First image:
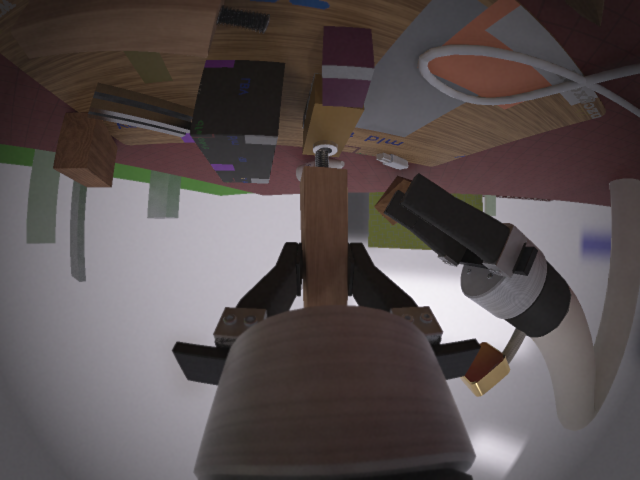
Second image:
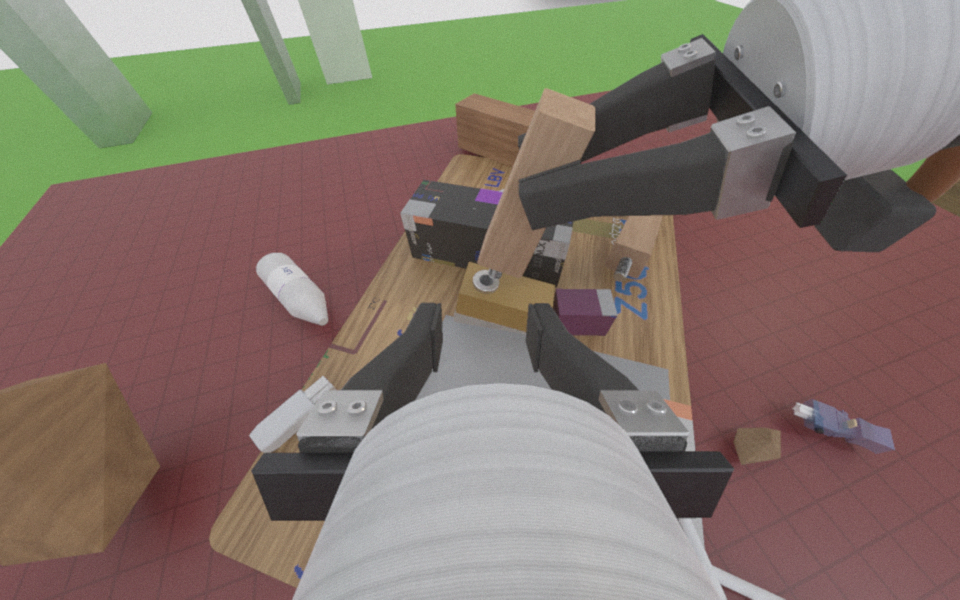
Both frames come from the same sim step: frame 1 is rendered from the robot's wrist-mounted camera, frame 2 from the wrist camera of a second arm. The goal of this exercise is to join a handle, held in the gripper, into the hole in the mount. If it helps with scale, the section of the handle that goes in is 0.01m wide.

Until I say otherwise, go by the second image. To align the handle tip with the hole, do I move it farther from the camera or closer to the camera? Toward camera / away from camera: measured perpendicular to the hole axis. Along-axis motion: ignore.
closer
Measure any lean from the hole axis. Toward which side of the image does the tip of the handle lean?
Left
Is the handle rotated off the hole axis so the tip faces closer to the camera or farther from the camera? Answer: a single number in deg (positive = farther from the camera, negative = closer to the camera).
0
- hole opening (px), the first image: (325, 150)
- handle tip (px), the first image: (321, 152)
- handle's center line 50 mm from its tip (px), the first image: (323, 216)
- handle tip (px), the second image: (494, 274)
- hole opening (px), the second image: (486, 280)
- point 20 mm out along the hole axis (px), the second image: (491, 261)
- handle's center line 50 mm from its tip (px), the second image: (517, 222)
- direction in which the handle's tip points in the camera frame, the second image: [-0.23, 0.54, 0.81]
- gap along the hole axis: 4.3 mm
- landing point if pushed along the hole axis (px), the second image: (493, 278)
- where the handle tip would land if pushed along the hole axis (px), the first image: (321, 147)
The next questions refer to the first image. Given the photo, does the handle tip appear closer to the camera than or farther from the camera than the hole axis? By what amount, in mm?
closer, 5.0 mm
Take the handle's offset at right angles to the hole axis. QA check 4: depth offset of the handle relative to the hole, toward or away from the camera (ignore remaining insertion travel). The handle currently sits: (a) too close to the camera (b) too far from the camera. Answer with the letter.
a
